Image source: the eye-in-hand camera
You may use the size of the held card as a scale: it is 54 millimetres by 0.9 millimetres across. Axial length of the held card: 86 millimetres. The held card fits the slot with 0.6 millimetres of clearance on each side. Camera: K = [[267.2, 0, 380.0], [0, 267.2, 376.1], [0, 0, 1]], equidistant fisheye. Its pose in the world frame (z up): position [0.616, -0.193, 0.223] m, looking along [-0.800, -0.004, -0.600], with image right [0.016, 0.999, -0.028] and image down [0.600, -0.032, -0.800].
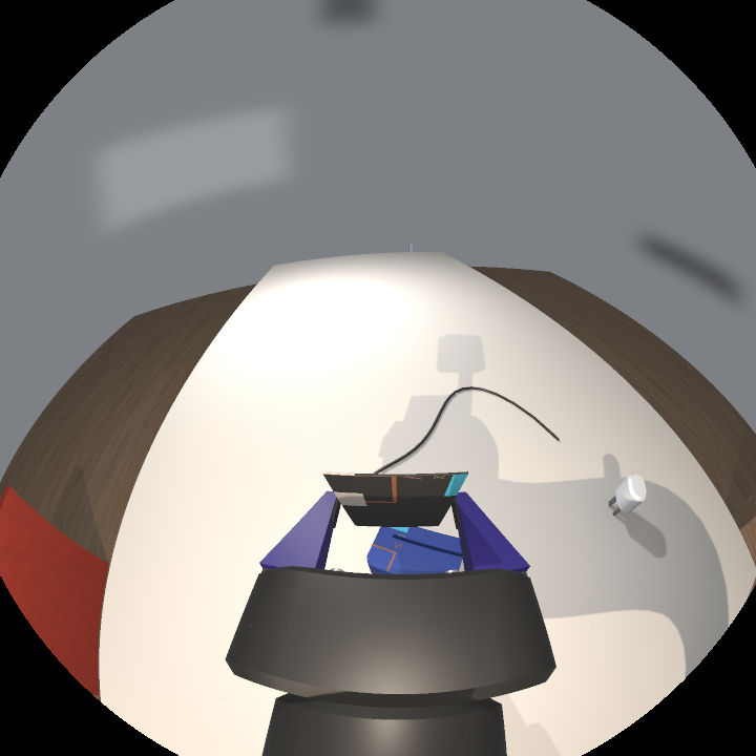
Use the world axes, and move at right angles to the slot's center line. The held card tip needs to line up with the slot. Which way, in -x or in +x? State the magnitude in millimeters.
11.1 mm +x

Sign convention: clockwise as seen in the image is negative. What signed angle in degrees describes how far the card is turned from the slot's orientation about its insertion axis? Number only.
19

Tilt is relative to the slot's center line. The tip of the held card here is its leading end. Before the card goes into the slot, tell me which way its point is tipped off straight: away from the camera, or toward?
Away

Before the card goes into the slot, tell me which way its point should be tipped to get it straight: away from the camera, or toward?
Toward

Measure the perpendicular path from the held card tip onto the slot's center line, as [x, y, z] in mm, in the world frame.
[11.1, 23.3, 0.0]

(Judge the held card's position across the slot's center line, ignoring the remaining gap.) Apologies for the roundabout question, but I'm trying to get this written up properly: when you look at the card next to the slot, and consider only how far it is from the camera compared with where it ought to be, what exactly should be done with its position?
Move it closer to the camera

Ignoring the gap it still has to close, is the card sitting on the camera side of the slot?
No
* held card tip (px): [396, 526]
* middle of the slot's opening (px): [430, 547]
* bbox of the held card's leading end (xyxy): [357, 524, 436, 526]
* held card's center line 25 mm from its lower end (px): [396, 517]
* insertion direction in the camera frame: [0.03, 0.80, 0.60]
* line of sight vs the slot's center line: 18°
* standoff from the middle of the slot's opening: 18.6 mm
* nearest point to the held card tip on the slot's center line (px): [434, 539]
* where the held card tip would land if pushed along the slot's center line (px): [396, 535]
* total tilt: 8°
